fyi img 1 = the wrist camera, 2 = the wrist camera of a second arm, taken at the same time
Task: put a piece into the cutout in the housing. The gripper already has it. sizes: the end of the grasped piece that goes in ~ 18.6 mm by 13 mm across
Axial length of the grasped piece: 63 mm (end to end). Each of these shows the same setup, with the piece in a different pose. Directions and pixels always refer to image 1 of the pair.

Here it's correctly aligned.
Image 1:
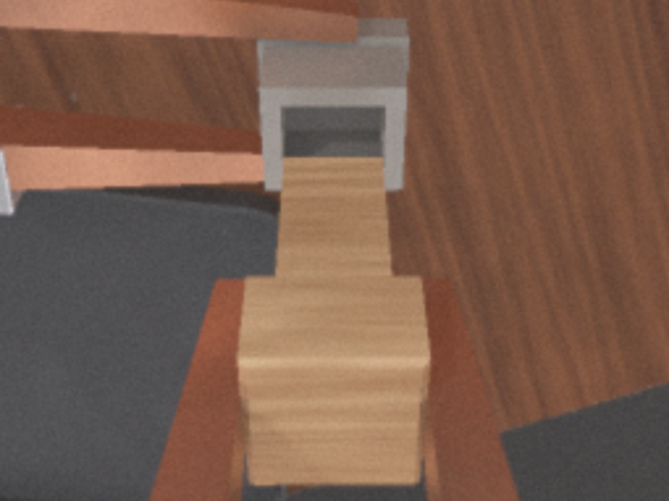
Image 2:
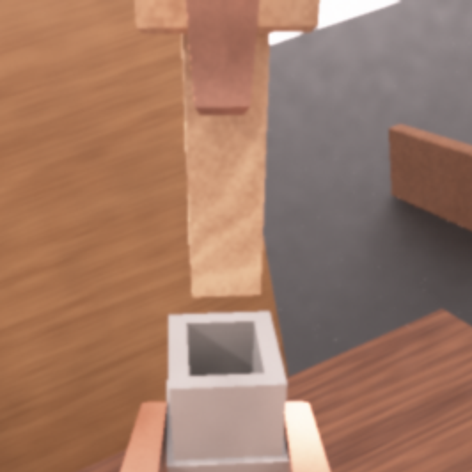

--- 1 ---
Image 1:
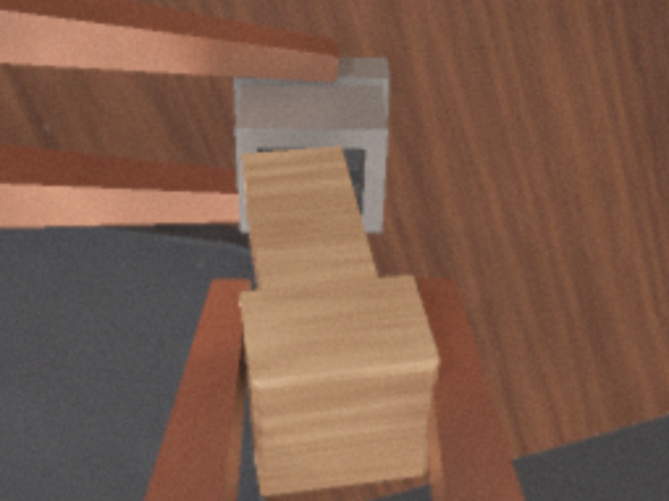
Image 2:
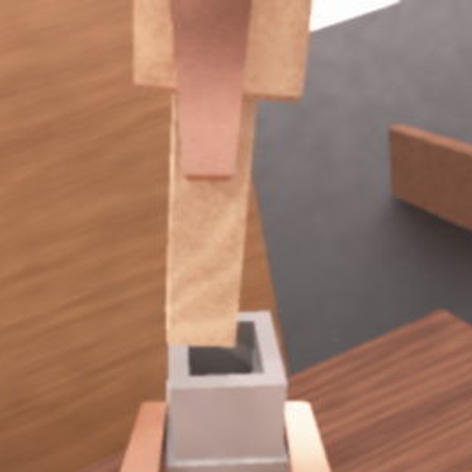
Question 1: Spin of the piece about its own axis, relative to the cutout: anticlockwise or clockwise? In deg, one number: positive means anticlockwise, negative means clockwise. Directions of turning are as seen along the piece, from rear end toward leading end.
1
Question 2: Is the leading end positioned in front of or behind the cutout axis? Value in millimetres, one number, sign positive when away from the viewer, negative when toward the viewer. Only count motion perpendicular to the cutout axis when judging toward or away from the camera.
-5
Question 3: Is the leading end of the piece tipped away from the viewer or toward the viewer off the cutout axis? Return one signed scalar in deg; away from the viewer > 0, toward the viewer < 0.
-5
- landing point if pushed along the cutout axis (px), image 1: (293, 159)
